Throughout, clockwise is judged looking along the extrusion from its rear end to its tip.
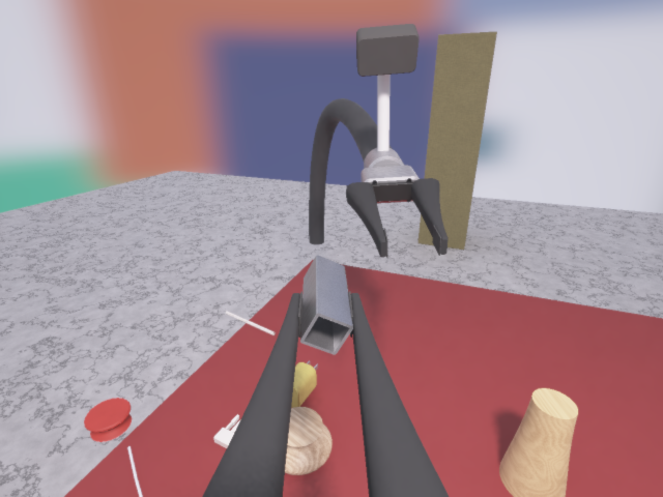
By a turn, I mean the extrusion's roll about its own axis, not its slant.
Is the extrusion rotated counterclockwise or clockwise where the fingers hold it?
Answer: clockwise
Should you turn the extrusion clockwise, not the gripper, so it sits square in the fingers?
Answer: no
